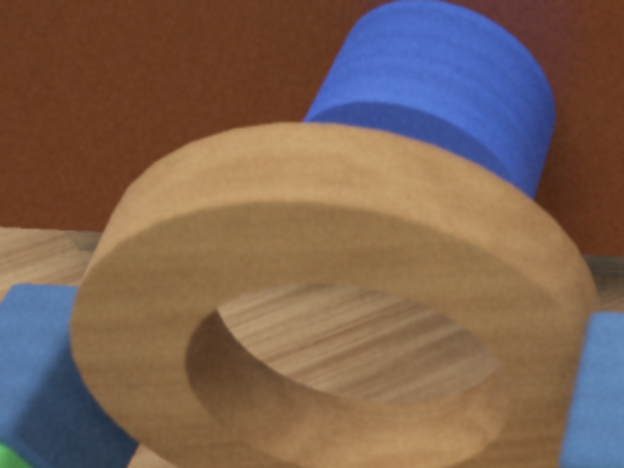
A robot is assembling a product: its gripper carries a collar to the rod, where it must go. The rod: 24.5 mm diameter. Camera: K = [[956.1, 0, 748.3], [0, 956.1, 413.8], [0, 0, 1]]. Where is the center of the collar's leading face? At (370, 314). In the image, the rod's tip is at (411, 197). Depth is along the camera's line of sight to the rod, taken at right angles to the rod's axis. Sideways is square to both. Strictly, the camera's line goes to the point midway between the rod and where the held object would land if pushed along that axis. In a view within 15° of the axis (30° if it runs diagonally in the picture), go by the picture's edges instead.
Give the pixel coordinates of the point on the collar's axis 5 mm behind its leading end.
(362, 355)
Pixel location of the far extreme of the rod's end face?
(385, 264)
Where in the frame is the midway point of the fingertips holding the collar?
(366, 348)
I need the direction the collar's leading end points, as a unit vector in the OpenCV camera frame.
[-0.10, -0.79, 0.61]
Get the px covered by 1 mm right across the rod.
10.1
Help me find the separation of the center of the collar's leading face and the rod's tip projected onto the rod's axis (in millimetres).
19 mm
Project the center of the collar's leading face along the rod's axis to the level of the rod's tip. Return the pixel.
(424, 176)
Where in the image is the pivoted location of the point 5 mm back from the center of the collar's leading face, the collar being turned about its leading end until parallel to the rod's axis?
(354, 356)
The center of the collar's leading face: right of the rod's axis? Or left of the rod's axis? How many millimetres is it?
0 mm
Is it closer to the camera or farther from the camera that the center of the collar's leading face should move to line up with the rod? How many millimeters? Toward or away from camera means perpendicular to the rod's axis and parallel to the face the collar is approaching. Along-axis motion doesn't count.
Farther, 4 mm
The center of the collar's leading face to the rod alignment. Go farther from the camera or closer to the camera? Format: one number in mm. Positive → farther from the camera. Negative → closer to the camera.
4
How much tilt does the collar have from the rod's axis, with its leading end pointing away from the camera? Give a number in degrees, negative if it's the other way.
7
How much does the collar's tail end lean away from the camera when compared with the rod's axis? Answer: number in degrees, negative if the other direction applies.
-7
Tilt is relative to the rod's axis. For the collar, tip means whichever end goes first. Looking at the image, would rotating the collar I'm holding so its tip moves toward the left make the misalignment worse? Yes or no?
Yes
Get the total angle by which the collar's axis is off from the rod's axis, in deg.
10°
